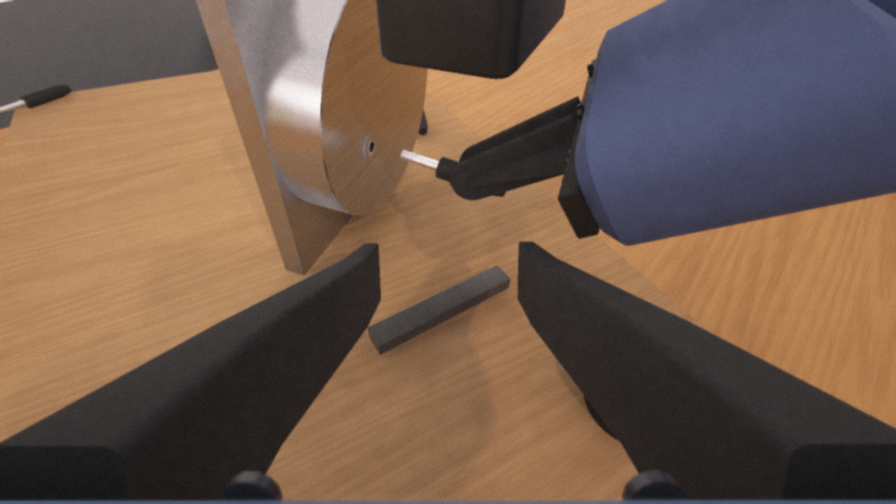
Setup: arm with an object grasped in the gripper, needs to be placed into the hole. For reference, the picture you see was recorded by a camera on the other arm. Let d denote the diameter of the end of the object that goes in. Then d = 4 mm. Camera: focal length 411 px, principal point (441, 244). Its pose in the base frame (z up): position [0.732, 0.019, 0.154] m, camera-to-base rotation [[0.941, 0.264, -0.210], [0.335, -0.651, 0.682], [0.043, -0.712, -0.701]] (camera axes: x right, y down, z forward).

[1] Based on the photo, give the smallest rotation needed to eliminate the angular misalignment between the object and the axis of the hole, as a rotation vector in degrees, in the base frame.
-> [0, -4, 4]
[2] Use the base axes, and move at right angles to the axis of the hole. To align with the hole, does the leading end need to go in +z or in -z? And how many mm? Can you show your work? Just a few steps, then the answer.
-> Move down in the image ≈ 0.0 mm, along [0.00, -0.57, -0.82]
Move away from the camera ≈ -3.6 mm, along [0.00, 0.82, -0.57]
z: 0.0 × -0.82 + -3.6 × -0.57 = 2.1 mm
Answer: +z, 2.1 mm
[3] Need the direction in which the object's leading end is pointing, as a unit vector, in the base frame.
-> [-1.00, 0.06, 0.07]
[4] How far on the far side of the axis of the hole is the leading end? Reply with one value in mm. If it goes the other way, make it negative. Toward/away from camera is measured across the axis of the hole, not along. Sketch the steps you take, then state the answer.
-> Leading end at (401, 154), hole at (371, 146)
Gap along the axis ≈ 12.8 mm
Pushed straight in, it lands at (375, 147)
Its miss has a component of 3.4 px away from the camera
Scale that way ≈ 0.97 px/mm
Offset = 3.4 / 0.97 = 3.5 mm
Answer: +3.5
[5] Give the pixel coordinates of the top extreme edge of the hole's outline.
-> (372, 141)
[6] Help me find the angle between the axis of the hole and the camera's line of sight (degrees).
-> 65 degrees
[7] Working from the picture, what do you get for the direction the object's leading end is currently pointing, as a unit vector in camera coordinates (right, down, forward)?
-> [-0.91, -0.35, 0.20]
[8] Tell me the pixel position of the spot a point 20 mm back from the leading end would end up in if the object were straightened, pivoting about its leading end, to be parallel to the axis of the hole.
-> (445, 164)
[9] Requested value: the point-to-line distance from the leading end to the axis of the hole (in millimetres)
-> 3.6 mm
